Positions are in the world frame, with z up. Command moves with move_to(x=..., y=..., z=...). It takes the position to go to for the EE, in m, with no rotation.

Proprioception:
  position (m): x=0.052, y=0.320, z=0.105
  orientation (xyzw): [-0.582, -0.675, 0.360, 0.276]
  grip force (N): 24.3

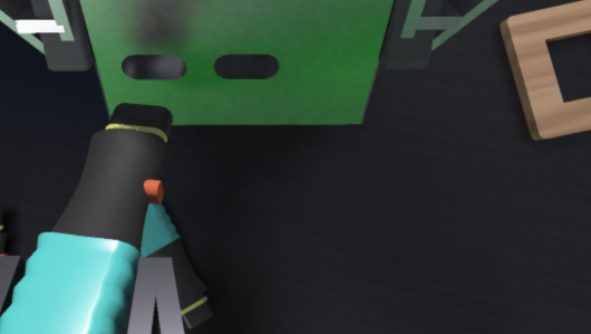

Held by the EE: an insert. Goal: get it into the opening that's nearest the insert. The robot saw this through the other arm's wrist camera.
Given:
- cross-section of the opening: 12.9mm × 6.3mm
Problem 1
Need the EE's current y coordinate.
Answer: 0.320
